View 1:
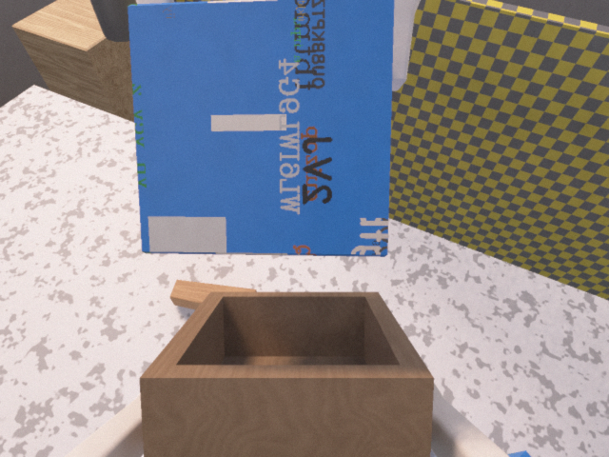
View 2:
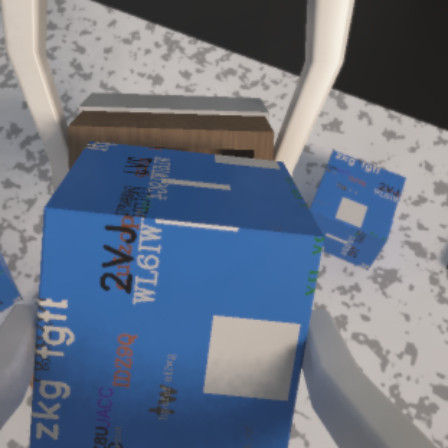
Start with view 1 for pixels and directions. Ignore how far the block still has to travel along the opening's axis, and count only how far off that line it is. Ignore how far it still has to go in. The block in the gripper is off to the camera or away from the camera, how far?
To the camera, 7.1 mm.
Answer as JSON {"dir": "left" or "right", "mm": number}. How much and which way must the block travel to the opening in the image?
{"dir": "right", "mm": 3.5}
